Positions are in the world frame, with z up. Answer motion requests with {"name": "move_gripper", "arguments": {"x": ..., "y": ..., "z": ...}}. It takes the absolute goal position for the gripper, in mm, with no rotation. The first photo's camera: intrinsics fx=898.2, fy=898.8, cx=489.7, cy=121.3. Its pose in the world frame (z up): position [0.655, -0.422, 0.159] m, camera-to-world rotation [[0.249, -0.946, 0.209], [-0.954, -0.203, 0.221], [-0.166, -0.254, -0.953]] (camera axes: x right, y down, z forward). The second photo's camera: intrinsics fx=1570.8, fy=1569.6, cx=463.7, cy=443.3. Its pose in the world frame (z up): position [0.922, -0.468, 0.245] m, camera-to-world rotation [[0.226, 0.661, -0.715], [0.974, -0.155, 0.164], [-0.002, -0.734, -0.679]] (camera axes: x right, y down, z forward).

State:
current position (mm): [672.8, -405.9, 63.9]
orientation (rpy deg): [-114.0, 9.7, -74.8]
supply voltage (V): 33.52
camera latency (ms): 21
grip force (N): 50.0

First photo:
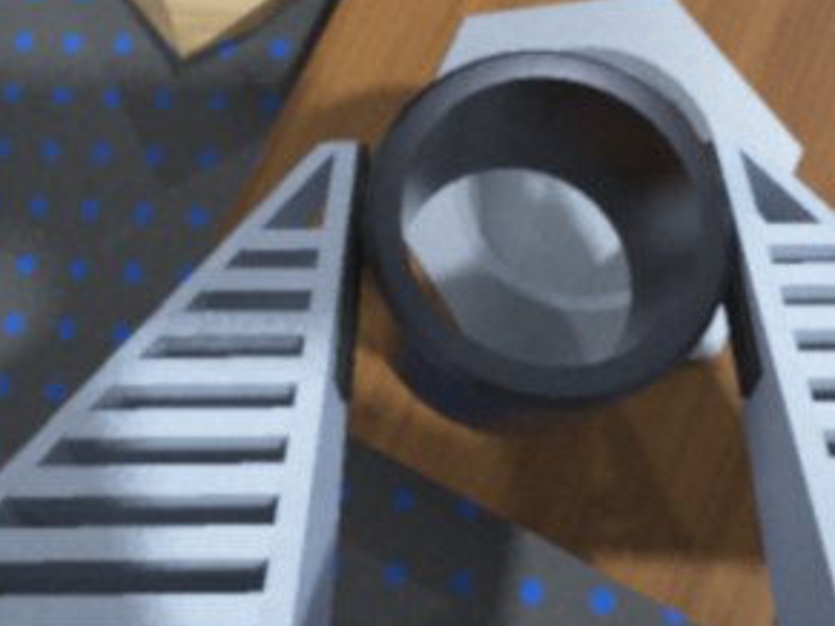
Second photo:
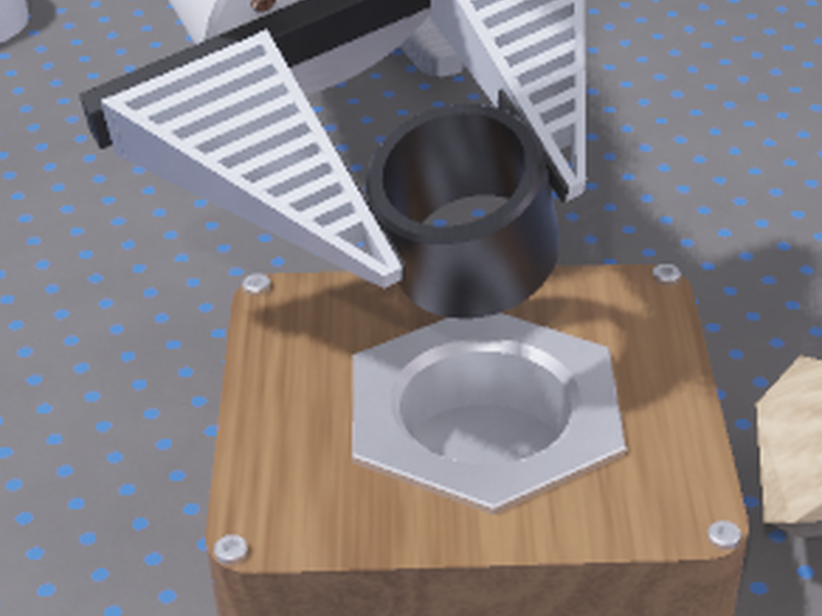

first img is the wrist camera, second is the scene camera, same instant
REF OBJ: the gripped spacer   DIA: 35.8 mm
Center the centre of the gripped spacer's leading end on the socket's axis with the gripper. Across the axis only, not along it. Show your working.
Now at [672.8, -405.9, 63.9]
Move by [19.1, -2.3, 0.0]
x: 672.8 + 19.1 = 691.9
y: -405.9 - 2.3 = -408.2
z: 63.9 + 0.0 = 63.9
Answer: {"name": "move_gripper", "arguments": {"x": 691.9, "y": -408.2, "z": 63.9}}
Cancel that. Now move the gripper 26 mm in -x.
{"name": "move_gripper", "arguments": {"x": 646.8, "y": -405.9, "z": 63.9}}
